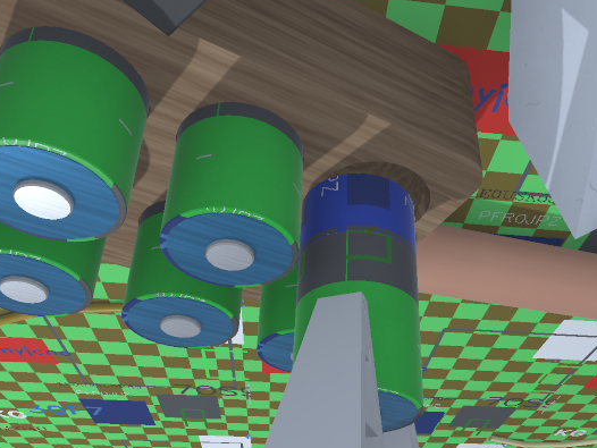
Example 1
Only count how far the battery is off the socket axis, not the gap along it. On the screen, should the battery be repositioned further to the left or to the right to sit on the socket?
It should be repositioned further to the right.

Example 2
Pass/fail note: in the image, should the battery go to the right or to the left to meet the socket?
To the right

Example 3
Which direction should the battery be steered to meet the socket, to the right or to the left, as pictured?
It should be steered to the right.

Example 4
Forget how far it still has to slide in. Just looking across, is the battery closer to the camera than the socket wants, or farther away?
farther away

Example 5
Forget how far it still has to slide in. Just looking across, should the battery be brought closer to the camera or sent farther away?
closer

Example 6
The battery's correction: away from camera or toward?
Toward the camera.
